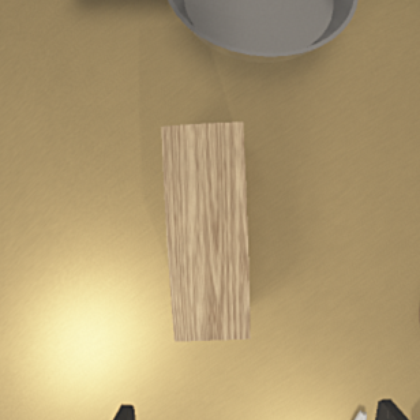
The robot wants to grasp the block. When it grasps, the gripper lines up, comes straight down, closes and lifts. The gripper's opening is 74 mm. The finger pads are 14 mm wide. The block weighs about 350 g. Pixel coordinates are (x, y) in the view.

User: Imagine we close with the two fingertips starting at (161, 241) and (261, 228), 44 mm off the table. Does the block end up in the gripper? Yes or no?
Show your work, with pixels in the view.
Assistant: Way in: clear.
The fingers overlap it by 33 mm from their tips.
Width at the pads: 53 mm
Once gripped, the pads press on it about 5° from head-on.
Weight: about 350 g
Center of mass: (209, 230), 3 mm horizontally from the middle of where it's gripped
The pads can hold that.
Answer: Yes
